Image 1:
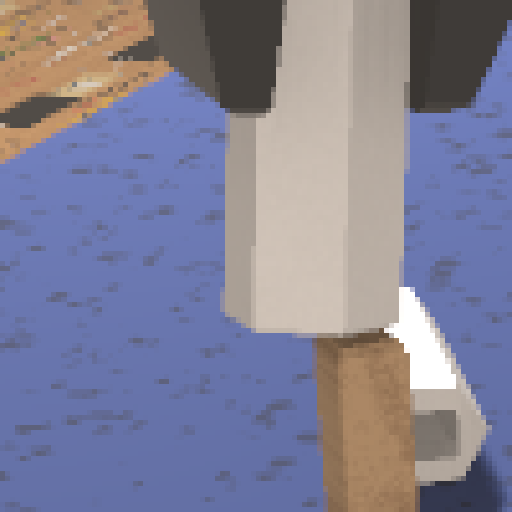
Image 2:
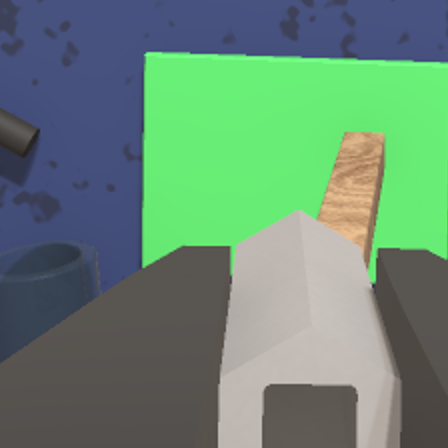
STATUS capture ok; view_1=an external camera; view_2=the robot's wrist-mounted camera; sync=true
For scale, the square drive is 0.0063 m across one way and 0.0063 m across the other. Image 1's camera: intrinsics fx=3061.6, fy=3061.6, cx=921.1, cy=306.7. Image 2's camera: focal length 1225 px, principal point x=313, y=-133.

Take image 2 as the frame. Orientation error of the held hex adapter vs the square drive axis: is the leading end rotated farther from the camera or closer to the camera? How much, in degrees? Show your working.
If it were straight, the held hex adapter would be seen about 21° from end-on
It's seen about 14° from end-on
Its rear end leans 21 - 14 = 7° closer to the camera, so its leading end points farther from the camera
Answer: farther, 7°

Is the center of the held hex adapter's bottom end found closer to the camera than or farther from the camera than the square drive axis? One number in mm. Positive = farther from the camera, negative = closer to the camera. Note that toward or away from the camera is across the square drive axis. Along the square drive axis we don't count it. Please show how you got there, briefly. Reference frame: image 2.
Image 2: leading end at x=297, y=281, square drive at x=330, y=297
Image 1: leading end at x=312, y=320, square drive at x=359, y=335
Let g be the gap along the axis, d the offset away from image 2's camera, and s the offset to the right in image 2
s ≈ -3.8 mm
In image 2 it looks -0.7 mm out along the axis: 0.36 g + 0.93 d + 0.04 s = -0.7
In image 1 it looks 1.5 mm out along the axis: 0.94 g - 0.33 d + 0.03 s = 1.5
Solving: g = 1.3 mm, d = -1.1 mm
Answer: -1.1

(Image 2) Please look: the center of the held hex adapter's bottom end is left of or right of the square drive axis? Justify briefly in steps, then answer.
Leading end at x=297, y=281, square drive at x=330, y=297
Gap along the axis ≈ 1.3 mm
Pushed straight on, it lands at x=298, y=276
Its miss has a component of 35.6 px left
Scale that way ≈ 9.47 px/mm
Offset = 35.6 / 9.47 = 3.8 mm
Answer: left

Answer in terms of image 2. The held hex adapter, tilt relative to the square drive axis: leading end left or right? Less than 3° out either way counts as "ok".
left
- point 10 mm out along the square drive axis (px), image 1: x=352, y=222
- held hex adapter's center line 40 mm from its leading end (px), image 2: x=308, y=423
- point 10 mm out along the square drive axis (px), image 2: x=321, y=334
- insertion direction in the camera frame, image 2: [0.10, -0.02, 0.99]
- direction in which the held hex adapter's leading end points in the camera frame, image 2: [-0.03, 0.08, 1.00]
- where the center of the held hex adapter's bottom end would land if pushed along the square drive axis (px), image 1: x=313, y=335

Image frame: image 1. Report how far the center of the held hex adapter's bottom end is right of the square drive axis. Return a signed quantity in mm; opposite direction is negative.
-3.8

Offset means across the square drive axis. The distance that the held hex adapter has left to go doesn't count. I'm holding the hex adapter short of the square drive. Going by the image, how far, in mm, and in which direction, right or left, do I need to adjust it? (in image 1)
3.8 mm, right
